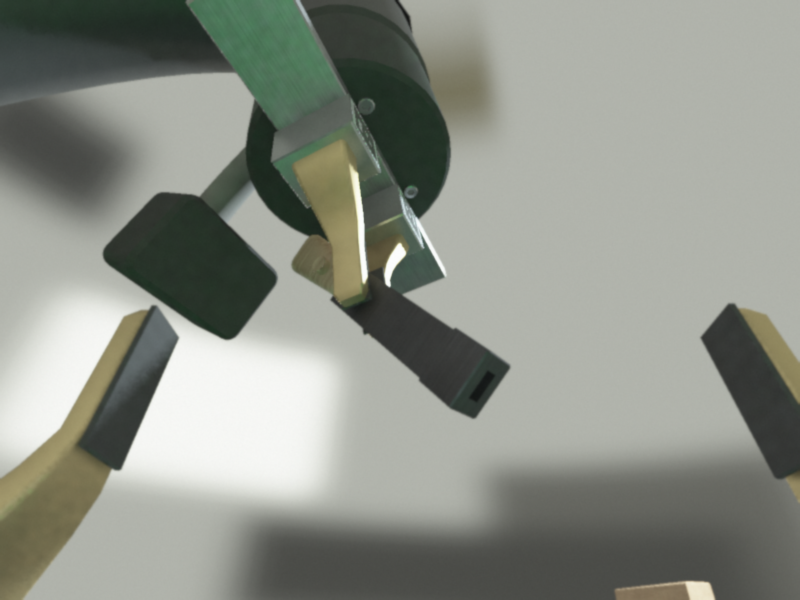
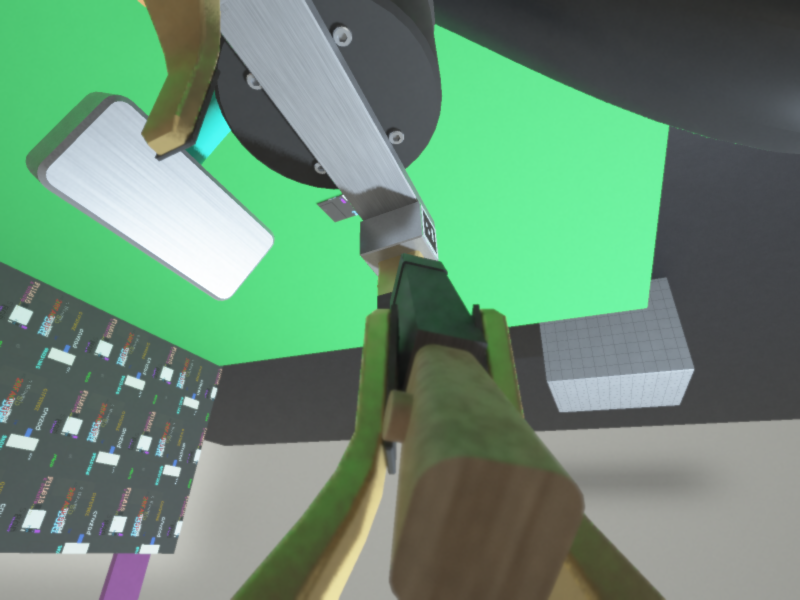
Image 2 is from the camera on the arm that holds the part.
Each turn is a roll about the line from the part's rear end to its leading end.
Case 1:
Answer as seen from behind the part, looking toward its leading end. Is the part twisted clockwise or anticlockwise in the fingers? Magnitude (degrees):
14° clockwise
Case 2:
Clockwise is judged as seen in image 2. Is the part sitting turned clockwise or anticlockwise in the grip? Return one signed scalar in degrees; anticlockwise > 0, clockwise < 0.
-14
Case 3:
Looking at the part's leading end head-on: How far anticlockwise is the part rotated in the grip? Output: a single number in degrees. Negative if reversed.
+14
